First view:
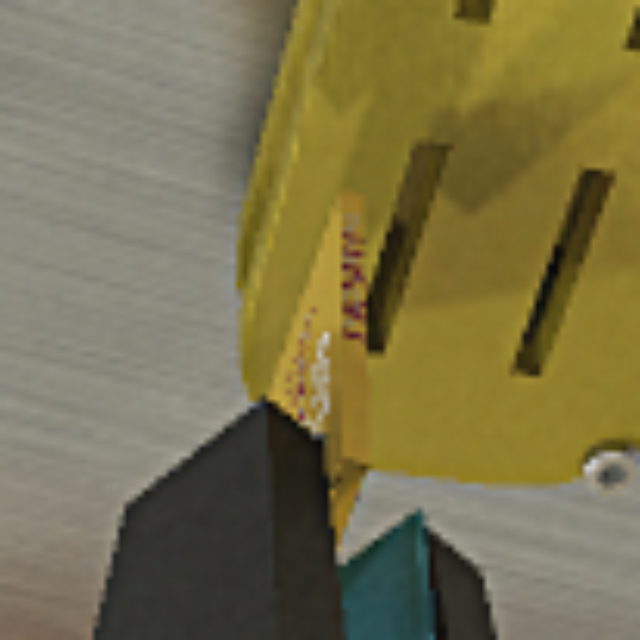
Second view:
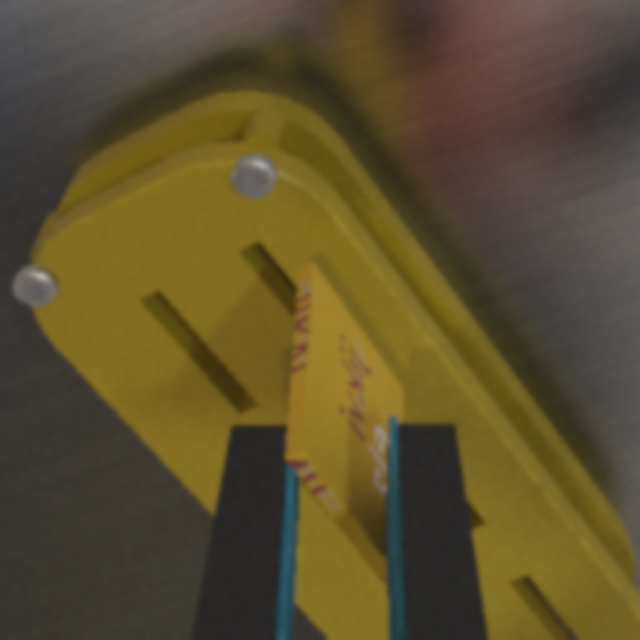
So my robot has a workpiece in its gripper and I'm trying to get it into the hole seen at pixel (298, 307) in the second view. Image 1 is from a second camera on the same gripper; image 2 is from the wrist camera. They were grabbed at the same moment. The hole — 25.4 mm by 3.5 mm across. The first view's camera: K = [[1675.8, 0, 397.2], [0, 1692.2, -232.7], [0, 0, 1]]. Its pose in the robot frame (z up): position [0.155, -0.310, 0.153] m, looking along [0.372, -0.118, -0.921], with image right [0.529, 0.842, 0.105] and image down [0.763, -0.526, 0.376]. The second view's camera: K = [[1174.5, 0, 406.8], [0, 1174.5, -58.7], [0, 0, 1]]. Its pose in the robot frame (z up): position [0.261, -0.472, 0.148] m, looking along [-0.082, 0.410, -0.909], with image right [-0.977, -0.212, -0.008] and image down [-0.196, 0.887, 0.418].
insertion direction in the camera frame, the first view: [-0.11, -0.38, 0.92]
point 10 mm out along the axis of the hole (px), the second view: (292, 359)
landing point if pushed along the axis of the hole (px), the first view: (308, 234)
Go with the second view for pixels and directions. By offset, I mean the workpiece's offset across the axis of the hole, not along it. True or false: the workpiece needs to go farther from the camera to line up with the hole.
True
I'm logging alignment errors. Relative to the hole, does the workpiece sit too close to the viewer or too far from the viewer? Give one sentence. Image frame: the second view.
It sits too close to the viewer.
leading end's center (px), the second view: (351, 328)
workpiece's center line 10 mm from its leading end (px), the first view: (313, 372)
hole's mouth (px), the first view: (399, 250)
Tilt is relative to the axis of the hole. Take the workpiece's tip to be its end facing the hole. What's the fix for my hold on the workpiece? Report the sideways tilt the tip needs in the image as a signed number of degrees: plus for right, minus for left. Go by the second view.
2.4°
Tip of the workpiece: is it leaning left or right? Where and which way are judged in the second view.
Left.
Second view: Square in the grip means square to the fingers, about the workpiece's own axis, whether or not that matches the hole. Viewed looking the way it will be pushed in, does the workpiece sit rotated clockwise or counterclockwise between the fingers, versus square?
counterclockwise
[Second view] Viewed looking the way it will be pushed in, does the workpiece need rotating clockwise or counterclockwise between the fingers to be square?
clockwise
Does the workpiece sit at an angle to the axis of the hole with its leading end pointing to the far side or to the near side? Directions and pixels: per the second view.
far side
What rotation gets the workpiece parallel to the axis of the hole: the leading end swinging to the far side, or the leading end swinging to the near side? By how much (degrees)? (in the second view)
2.9 degrees to the near side
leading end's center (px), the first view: (314, 295)
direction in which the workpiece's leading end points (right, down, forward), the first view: [-0.04, -0.38, 0.93]
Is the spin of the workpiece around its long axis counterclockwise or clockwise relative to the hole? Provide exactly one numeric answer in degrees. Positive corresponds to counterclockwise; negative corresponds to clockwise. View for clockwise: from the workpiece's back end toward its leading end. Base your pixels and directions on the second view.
-2.2
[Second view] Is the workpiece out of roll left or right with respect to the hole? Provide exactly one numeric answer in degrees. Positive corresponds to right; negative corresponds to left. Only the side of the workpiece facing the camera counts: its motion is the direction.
2.2
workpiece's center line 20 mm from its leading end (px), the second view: (351, 443)
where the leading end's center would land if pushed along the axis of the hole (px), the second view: (355, 282)
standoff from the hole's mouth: 8.9 mm
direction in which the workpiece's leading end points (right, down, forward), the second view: [-0.04, -0.38, 0.93]
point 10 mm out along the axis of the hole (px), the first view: (410, 319)
